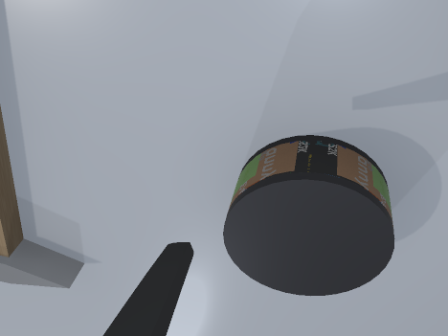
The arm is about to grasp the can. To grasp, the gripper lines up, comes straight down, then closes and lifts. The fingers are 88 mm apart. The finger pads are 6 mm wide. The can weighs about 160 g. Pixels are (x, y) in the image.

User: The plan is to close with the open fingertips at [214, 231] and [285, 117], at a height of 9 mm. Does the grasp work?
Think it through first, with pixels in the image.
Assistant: Way in: clear.
The fingers overlap it by 26 mm from their tips.
They meet a corner or a slope.
That's too steep for friction to hold.
Answer: No
